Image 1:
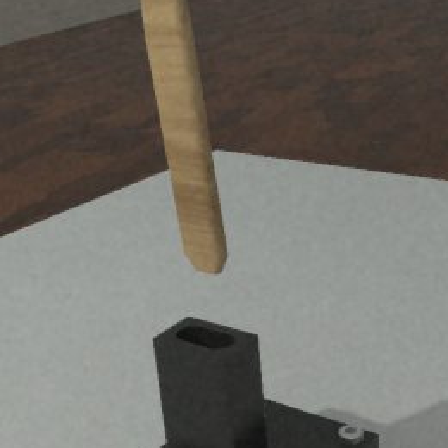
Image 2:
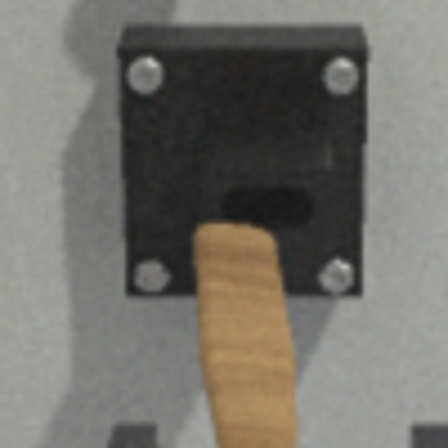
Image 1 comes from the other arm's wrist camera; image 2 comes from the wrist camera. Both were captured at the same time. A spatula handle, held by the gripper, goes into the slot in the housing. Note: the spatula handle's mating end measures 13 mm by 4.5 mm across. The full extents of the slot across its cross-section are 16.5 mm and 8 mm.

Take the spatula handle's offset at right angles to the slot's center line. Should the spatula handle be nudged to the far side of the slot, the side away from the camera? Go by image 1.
Yes

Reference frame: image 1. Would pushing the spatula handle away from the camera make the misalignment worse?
No

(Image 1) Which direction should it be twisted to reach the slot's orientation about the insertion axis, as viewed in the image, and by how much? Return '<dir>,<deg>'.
counterclockwise,8

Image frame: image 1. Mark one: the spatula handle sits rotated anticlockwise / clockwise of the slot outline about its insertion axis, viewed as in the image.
clockwise

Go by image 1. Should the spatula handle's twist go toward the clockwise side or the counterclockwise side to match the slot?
counterclockwise

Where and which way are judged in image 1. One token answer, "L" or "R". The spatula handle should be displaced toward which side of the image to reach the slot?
L

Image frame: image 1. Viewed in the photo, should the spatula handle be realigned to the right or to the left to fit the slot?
Left

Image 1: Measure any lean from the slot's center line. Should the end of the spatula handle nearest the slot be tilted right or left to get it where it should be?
left

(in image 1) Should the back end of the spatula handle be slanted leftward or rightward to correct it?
It should be slanted rightward.

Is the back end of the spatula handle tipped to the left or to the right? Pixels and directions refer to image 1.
left
